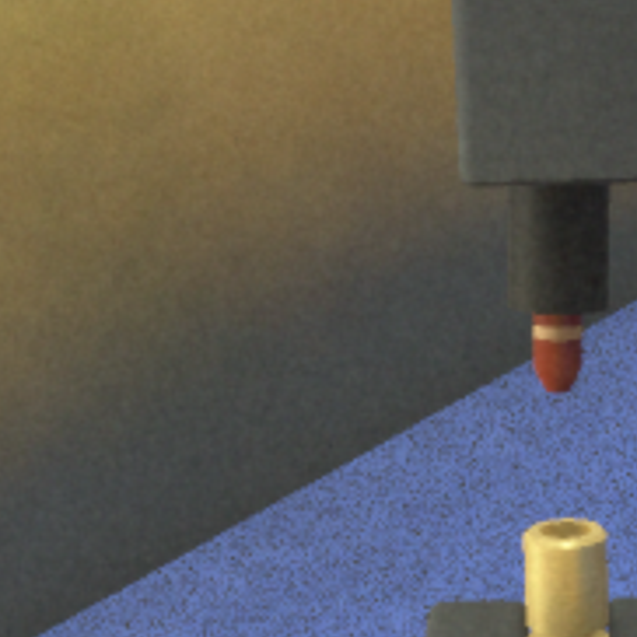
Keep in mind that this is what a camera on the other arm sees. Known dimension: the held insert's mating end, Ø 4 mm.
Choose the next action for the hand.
Swing the held insert's rear end 2° to the near side, pivoting on its leading end. Then guide it straight in.

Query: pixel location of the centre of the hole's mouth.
(565, 530)

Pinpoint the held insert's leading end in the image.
(557, 390)

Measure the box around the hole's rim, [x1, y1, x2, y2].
[539, 522, 591, 538]

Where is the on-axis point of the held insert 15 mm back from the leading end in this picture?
(558, 204)

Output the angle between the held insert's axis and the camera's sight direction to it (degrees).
78°

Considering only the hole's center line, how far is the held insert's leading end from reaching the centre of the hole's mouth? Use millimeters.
11.7 mm

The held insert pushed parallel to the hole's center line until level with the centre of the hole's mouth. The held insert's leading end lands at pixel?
(561, 529)

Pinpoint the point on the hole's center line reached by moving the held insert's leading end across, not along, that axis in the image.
(561, 390)

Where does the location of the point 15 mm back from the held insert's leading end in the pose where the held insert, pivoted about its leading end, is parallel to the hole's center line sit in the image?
(552, 206)
